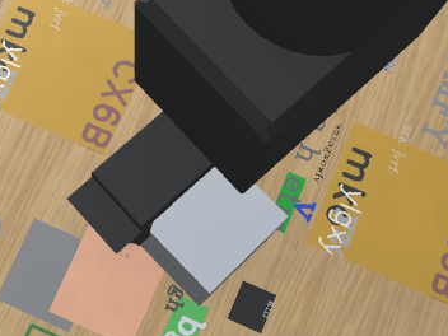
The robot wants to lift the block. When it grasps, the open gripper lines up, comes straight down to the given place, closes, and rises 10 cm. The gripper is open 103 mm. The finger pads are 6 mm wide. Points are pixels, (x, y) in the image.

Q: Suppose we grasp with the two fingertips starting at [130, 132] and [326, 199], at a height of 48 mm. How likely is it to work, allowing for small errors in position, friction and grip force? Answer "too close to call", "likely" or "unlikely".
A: unlikely
